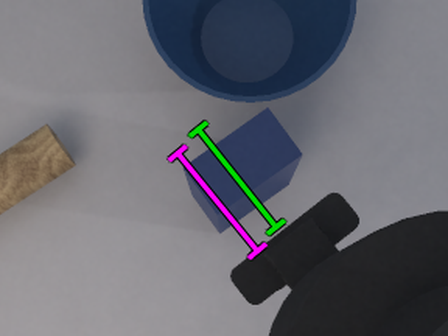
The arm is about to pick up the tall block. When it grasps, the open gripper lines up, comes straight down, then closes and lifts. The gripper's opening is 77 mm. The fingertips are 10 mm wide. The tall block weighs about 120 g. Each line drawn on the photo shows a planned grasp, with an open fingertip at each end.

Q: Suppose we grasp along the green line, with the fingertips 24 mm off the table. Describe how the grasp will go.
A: It's held firmly, and lifts cleanly.
